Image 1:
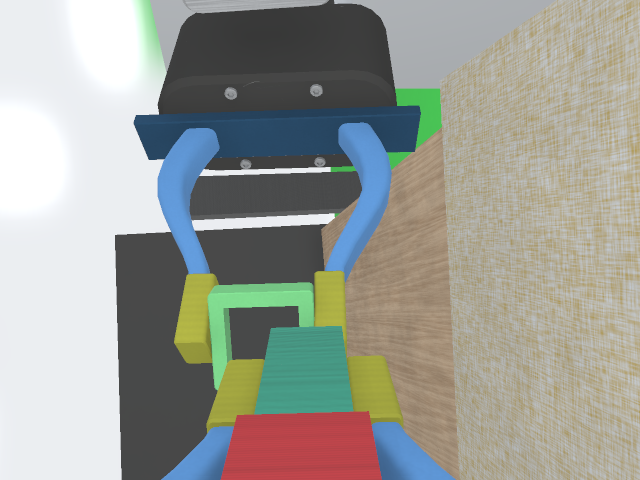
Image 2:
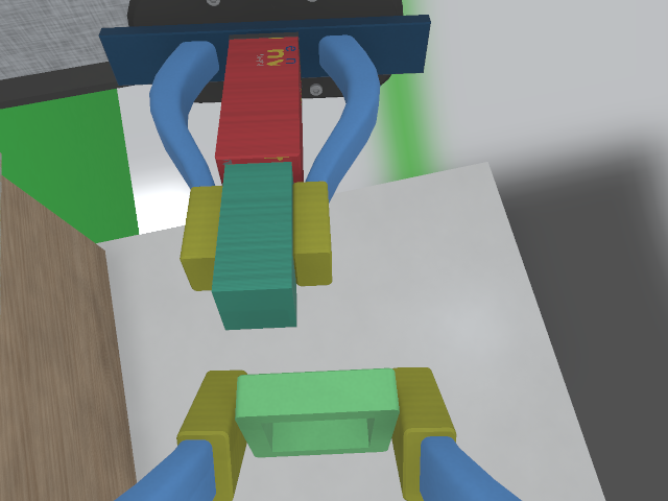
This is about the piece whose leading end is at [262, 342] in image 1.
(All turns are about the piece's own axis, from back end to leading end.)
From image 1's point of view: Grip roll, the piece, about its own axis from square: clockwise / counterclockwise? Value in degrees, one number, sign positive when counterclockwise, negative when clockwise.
0
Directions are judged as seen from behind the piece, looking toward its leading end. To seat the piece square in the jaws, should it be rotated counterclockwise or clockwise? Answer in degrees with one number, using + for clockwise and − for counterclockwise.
0
